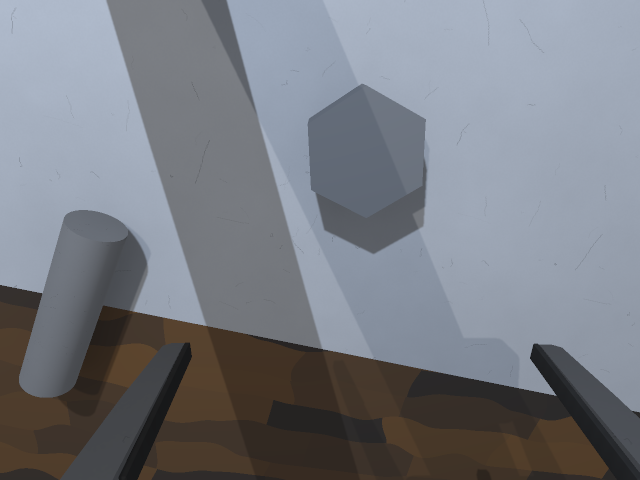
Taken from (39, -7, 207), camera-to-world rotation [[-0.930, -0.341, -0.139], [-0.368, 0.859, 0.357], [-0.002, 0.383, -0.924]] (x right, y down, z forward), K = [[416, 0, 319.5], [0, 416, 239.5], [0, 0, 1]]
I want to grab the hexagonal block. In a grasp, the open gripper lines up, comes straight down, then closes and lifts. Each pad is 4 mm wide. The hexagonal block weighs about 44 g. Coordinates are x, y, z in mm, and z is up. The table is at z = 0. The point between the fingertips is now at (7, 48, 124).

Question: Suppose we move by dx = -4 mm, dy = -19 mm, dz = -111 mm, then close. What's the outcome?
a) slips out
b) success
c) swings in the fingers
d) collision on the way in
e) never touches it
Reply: b

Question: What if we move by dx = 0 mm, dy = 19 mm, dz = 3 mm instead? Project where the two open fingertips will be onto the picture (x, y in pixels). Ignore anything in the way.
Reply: (168, 414) and (495, 415)

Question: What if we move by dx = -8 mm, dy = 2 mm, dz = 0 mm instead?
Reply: (222, 365) and (556, 366)
